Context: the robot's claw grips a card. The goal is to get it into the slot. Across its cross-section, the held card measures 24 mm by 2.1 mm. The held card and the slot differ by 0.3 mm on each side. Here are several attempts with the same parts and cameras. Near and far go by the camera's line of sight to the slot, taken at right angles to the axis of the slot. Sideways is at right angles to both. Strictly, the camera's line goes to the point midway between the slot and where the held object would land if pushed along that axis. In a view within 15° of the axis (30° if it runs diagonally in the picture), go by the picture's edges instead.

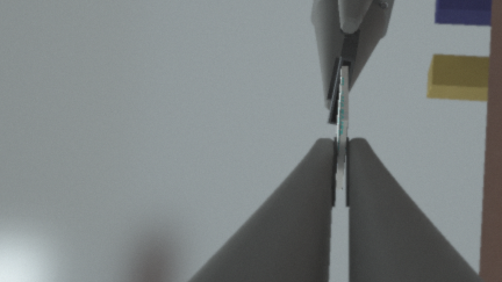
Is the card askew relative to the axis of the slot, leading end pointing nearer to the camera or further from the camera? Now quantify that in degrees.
further, 1 degree
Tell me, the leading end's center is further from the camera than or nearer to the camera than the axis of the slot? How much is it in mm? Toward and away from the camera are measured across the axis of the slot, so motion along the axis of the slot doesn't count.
nearer, 2.1 mm
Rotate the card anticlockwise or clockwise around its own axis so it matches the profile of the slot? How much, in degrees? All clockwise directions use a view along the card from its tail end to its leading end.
clockwise, 6 degrees
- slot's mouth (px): [340, 92]
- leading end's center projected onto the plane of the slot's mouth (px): [344, 87]

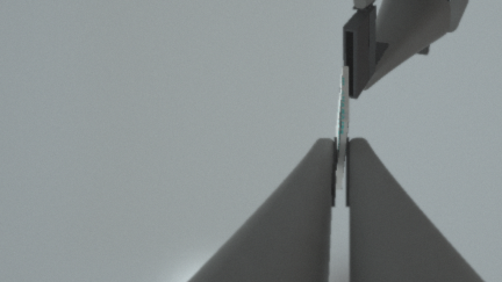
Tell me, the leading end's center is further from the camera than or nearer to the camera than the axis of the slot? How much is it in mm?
further, 2.0 mm
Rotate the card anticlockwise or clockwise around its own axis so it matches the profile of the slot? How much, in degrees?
anticlockwise, 5 degrees
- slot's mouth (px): [349, 64]
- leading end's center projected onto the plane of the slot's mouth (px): [357, 76]

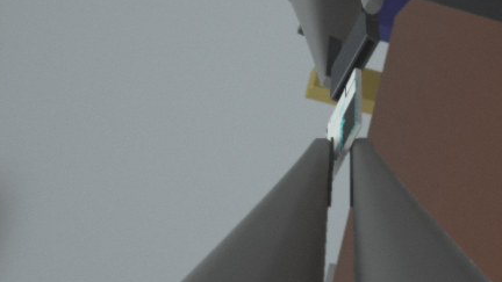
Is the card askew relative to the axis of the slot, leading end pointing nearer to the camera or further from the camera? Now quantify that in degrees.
0 degrees
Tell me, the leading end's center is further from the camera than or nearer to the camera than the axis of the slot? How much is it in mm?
further, 6.5 mm
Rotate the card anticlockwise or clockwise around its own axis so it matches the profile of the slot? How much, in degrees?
clockwise, 4 degrees
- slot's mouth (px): [354, 71]
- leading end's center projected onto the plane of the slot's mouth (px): [343, 88]

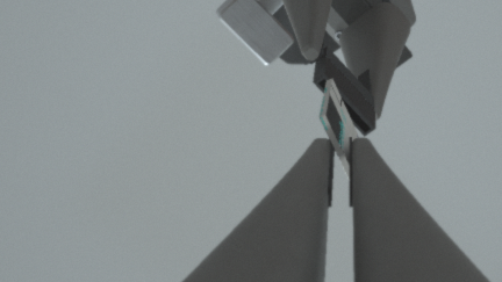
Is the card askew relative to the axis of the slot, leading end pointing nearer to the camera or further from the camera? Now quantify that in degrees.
further, 8 degrees
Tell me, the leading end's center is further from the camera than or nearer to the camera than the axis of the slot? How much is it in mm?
nearer, 0.1 mm
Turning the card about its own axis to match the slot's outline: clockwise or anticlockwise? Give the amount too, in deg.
anticlockwise, 16 degrees
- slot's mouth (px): [345, 106]
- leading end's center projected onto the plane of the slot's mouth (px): [344, 106]

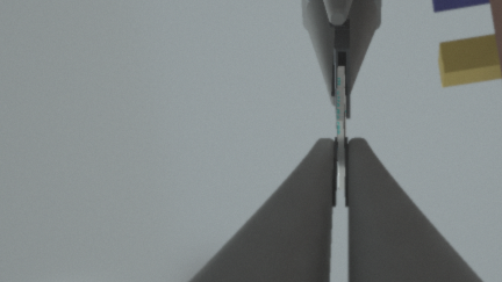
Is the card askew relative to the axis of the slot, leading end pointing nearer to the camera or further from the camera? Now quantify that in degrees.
0 degrees
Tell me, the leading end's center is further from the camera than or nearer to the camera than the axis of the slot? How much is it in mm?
further, 2.2 mm
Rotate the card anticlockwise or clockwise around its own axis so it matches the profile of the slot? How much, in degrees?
clockwise, 1 degree
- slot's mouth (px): [342, 85]
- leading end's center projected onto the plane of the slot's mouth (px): [342, 91]

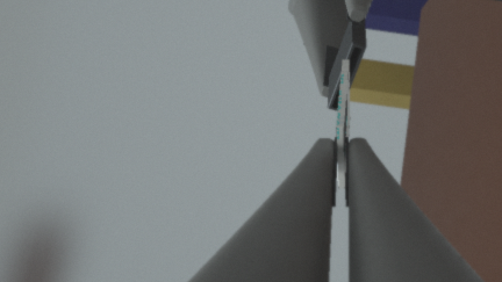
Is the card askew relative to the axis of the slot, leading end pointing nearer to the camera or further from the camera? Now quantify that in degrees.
nearer, 8 degrees
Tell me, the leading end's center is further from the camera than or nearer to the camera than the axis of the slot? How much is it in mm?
nearer, 2.0 mm
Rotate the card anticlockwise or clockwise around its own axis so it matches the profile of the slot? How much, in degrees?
clockwise, 19 degrees
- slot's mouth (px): [346, 78]
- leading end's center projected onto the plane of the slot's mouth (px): [346, 73]

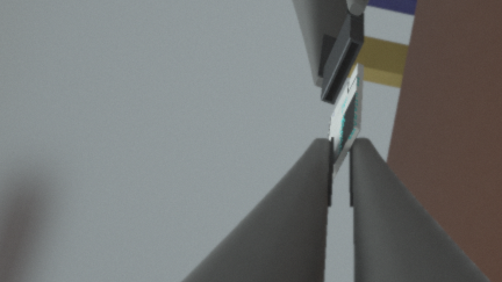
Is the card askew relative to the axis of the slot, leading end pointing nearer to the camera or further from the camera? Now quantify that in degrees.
nearer, 3 degrees
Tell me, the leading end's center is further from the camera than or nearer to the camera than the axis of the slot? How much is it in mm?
further, 0.2 mm
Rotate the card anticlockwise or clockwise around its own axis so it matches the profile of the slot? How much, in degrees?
0 degrees
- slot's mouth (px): [341, 72]
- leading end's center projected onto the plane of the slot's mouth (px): [347, 73]

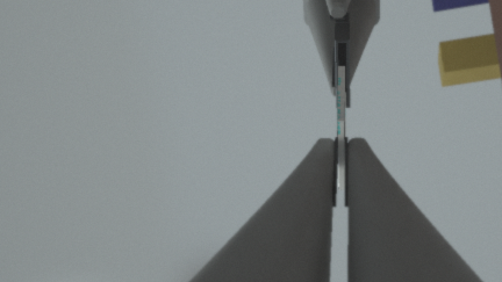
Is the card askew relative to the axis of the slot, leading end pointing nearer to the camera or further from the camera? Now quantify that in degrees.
0 degrees
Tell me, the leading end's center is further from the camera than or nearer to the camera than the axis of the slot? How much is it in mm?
0.0 mm
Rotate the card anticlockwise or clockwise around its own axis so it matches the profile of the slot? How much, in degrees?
0 degrees
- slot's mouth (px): [342, 75]
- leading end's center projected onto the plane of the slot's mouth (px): [342, 75]
